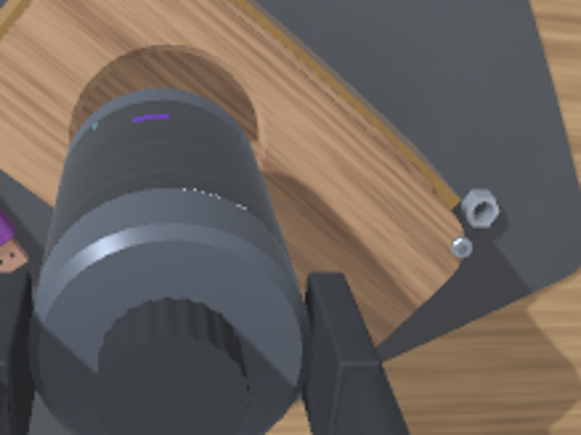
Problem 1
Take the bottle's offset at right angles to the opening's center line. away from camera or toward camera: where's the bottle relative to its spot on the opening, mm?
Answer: away from camera, 1.8 mm
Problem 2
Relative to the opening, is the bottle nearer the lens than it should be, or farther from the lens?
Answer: Farther
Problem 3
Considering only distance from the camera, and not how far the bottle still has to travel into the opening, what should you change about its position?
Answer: Move it closer to the camera
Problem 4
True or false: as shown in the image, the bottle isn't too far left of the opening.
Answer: False
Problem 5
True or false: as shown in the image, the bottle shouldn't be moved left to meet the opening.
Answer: True
